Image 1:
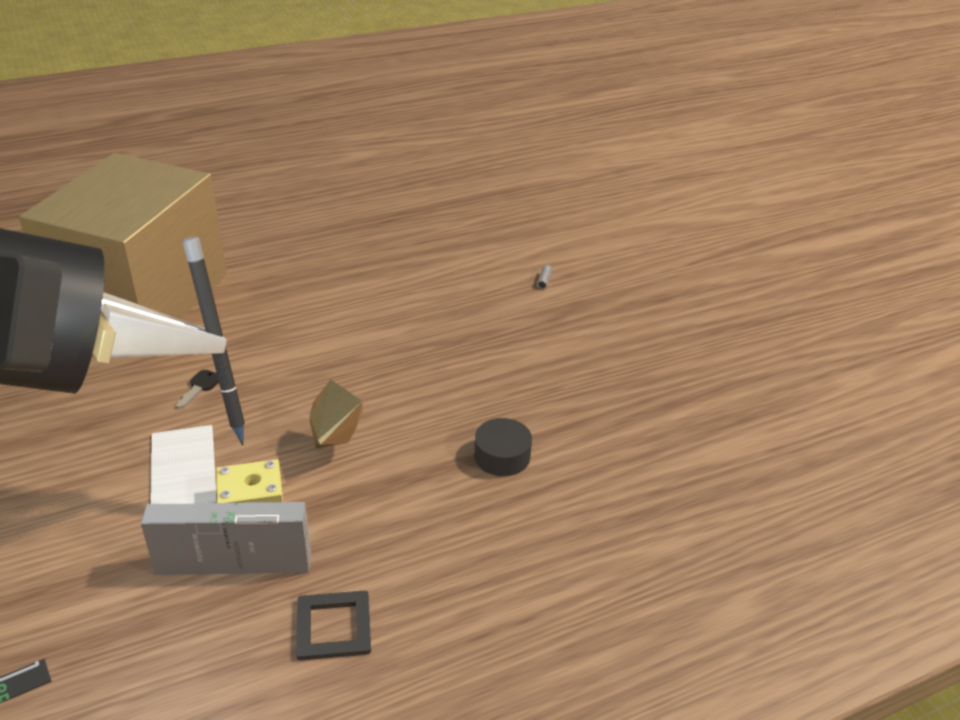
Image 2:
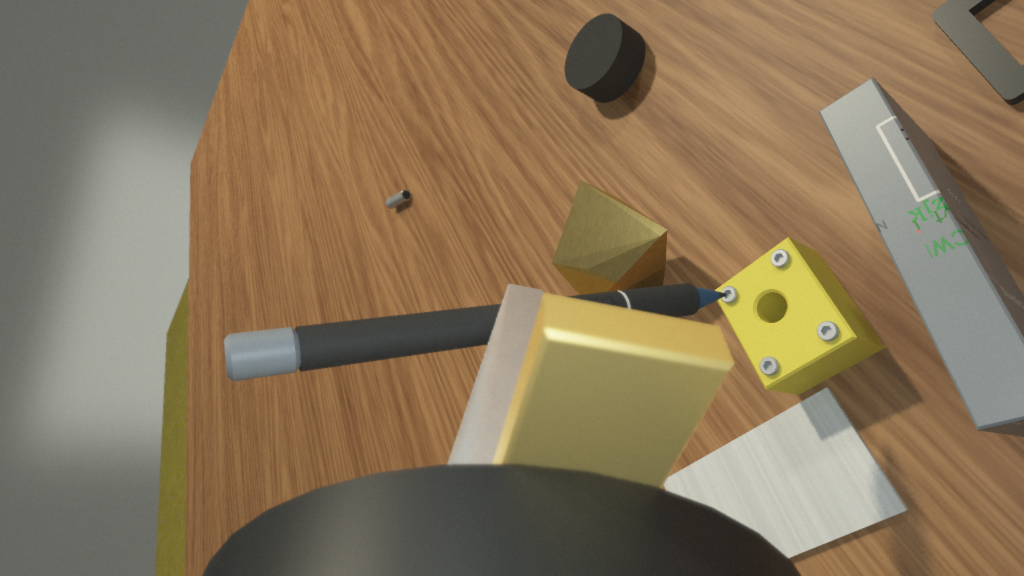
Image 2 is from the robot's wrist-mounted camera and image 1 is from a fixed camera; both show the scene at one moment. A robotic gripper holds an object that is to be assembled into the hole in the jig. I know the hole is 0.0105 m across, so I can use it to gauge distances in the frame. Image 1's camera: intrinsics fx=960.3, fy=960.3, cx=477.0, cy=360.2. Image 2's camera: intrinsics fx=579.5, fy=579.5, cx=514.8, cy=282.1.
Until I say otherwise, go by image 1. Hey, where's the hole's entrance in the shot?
(252, 478)
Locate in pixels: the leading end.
(242, 445)
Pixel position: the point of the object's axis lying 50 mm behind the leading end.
(224, 371)
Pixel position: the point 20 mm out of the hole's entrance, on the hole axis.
(248, 456)
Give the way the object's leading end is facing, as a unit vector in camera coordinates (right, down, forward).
[0.14, 0.92, 0.36]
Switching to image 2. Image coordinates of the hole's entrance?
(770, 307)
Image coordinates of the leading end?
(724, 294)
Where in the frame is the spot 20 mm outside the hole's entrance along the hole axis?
(738, 296)
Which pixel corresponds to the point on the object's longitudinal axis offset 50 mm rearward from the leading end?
(583, 312)
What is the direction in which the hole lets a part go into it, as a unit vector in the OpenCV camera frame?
[0.76, 0.20, 0.61]
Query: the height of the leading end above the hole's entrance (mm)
31 mm
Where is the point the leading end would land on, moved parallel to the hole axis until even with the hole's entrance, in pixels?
(775, 311)
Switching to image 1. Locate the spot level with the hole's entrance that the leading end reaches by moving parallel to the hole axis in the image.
(248, 480)
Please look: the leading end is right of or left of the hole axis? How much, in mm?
left, 2 mm
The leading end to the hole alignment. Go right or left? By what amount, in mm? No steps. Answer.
right, 2 mm
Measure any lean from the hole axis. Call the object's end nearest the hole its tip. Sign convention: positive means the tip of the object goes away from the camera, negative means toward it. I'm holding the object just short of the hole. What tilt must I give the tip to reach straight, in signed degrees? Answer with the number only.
19.7
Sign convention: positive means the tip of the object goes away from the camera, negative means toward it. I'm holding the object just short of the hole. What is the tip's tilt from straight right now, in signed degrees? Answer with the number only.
-19.7
